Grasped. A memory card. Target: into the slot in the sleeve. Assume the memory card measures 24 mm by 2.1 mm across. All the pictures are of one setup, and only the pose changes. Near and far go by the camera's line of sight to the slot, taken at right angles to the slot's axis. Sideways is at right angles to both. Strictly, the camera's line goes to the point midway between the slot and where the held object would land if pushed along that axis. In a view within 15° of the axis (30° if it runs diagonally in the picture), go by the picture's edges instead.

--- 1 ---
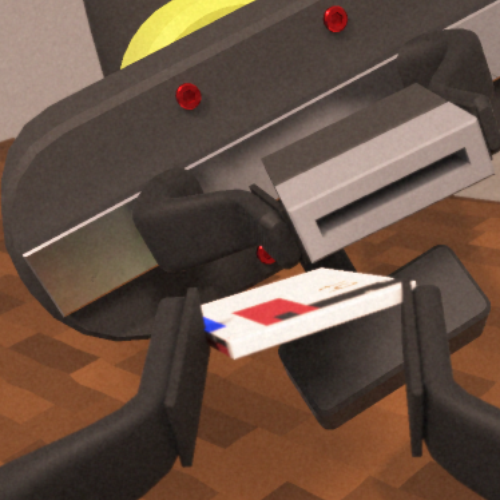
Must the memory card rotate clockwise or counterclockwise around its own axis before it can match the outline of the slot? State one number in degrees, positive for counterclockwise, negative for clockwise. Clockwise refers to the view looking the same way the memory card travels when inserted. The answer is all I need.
13
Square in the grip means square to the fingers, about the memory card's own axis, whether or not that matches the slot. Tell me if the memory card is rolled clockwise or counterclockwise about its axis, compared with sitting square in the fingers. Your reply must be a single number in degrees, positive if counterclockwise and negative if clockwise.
12
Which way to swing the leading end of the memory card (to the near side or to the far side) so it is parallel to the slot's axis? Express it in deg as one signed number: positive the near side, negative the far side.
9

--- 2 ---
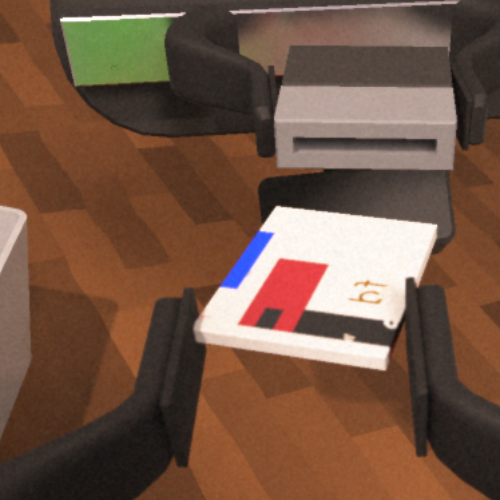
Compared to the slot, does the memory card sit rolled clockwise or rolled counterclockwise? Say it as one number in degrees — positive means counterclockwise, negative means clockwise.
1
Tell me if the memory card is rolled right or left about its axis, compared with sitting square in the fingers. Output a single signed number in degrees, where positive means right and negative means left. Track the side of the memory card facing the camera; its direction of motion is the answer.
2
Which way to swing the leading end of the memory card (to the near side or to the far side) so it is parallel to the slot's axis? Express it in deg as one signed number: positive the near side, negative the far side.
2

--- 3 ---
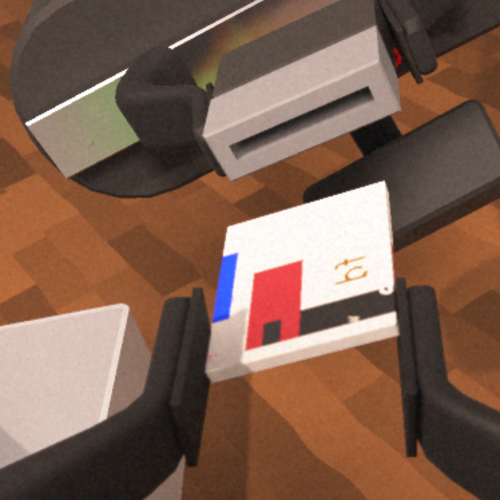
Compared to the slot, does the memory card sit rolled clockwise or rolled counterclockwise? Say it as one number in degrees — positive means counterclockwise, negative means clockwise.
-6
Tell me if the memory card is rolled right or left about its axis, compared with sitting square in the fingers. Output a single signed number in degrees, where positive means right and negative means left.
-15
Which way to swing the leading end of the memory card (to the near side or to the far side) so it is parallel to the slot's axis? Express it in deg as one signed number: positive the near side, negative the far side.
0

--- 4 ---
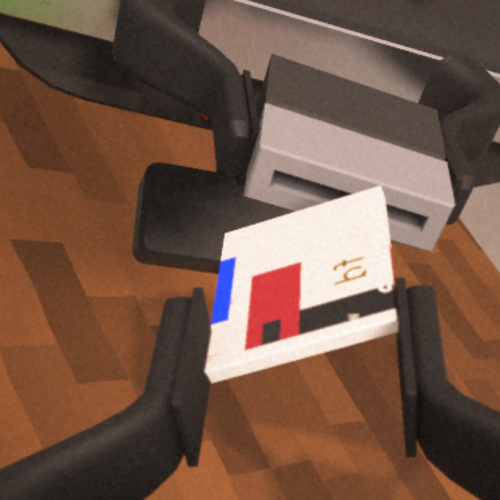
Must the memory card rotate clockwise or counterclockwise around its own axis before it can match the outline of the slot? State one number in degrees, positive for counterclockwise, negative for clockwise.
-38
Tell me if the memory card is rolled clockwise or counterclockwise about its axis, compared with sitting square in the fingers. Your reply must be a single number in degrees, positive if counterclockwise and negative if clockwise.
15
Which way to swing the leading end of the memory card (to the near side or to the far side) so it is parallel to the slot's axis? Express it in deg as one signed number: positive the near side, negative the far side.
2

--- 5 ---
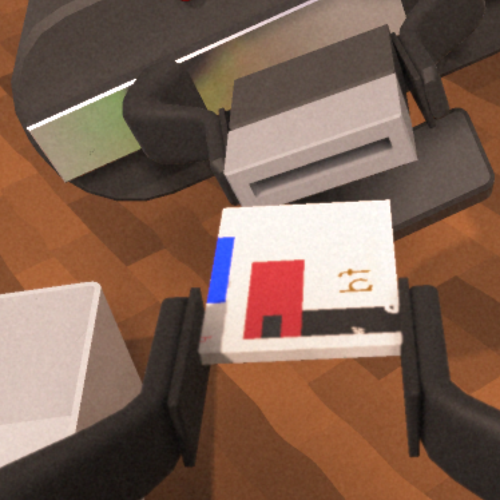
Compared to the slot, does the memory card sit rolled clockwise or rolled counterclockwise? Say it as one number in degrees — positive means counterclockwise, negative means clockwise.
-17
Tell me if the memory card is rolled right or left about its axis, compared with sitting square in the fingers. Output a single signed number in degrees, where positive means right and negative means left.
0
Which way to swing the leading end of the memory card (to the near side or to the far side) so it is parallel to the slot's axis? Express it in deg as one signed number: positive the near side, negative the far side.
3

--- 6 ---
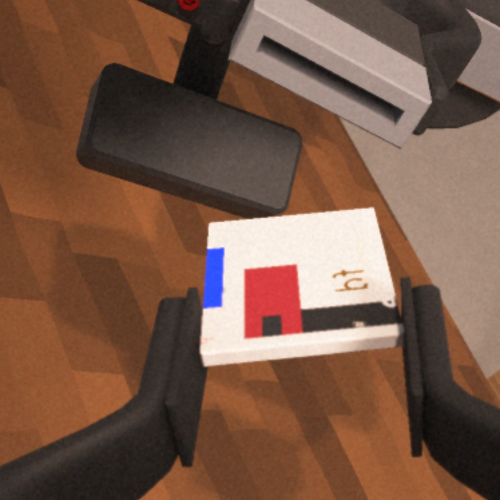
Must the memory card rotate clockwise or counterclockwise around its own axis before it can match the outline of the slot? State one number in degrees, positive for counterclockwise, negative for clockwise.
-32
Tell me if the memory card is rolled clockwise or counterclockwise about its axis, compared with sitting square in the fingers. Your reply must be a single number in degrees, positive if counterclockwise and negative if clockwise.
0
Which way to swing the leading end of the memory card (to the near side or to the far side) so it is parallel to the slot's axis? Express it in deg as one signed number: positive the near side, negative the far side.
5
